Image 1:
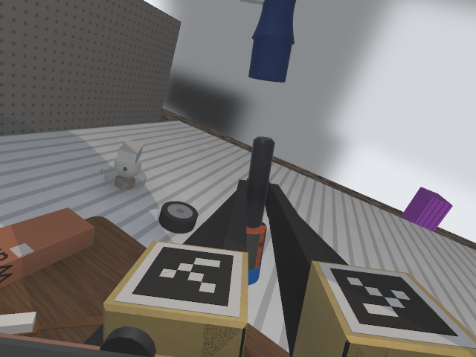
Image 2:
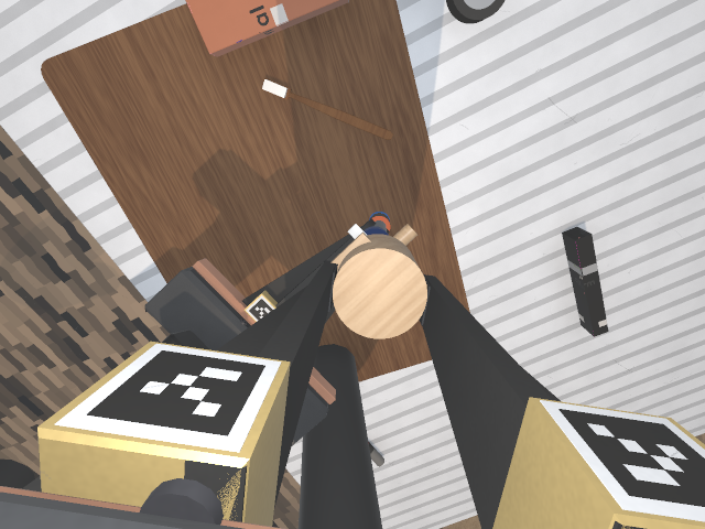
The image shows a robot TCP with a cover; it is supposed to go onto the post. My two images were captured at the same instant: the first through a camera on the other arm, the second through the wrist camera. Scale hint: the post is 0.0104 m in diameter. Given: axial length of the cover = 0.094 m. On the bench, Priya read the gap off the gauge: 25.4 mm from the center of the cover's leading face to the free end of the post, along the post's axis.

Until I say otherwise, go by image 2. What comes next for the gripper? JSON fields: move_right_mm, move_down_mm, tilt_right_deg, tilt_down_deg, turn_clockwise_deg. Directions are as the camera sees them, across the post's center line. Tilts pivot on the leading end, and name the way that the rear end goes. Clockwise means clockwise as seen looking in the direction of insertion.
{"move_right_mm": 1.8, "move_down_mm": 2.1, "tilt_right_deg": -2, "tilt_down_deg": 0, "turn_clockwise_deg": 0}
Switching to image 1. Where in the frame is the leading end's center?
x=266, y=79
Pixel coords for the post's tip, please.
x=264, y=138
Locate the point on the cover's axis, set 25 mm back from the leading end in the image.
x=277, y=14
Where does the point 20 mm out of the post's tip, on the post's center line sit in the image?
x=271, y=93
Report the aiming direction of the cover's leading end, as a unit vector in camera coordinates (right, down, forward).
[-0.14, 0.94, 0.32]
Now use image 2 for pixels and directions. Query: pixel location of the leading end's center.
x=374, y=241
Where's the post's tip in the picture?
x=378, y=237
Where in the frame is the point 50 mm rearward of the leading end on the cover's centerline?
x=376, y=261
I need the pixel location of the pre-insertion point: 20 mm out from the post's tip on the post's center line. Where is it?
x=377, y=243
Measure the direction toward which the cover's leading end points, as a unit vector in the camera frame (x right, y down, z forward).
[0.04, -0.23, 0.97]
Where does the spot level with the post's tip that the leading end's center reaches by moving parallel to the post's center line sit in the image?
x=375, y=234
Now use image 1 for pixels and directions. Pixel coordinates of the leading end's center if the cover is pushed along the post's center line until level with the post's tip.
x=258, y=137
